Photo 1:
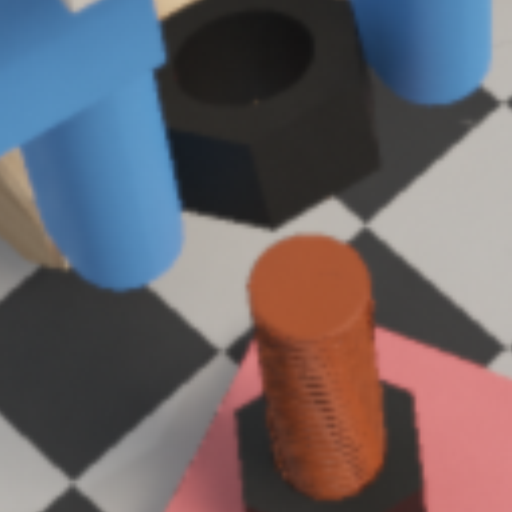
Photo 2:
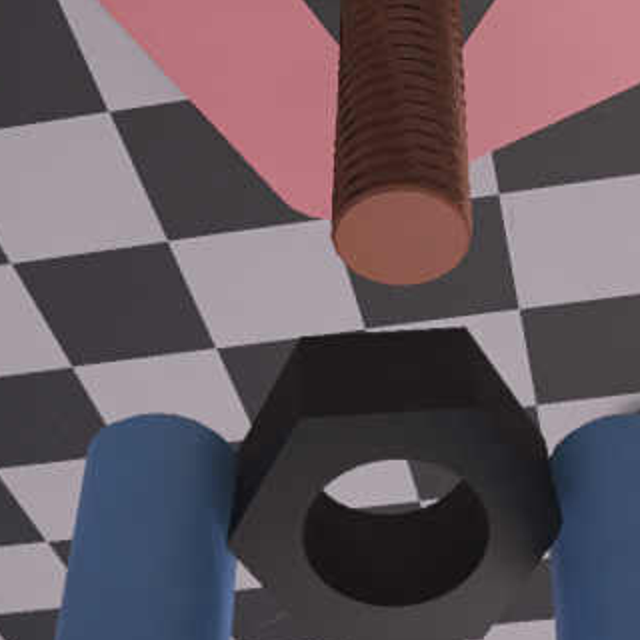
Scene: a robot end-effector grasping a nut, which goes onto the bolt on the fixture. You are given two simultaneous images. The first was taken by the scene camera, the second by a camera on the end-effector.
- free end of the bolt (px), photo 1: (308, 285)
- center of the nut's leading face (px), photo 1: (268, 146)
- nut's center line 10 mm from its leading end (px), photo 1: (250, 81)
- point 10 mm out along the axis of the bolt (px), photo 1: (303, 246)
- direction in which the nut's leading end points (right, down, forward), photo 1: [0.14, 0.62, 0.77]
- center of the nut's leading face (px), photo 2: (389, 446)
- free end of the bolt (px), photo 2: (401, 239)
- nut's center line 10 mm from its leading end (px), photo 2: (394, 510)
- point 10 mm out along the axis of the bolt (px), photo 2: (401, 306)
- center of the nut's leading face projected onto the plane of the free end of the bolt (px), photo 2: (389, 219)
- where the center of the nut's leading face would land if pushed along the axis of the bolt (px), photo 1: (286, 272)
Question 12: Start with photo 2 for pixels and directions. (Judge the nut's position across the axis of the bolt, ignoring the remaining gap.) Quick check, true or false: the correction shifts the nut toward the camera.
False
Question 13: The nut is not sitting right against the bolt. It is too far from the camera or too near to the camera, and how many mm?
Too near to the camera, by 3 mm.
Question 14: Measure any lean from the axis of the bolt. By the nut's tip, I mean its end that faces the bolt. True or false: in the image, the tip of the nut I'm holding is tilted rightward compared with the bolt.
False
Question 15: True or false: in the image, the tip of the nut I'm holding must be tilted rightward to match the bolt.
True
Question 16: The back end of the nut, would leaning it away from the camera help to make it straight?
Yes
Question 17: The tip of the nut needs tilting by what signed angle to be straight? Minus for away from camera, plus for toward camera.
+18°
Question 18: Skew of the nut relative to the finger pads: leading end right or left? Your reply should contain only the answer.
left
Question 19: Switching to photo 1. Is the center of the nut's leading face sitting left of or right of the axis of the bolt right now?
left
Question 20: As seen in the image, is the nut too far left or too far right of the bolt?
Too far left
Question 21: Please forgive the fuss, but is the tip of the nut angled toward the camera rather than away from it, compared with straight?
Yes
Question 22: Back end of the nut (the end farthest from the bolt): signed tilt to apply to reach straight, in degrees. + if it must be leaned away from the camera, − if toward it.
-18°
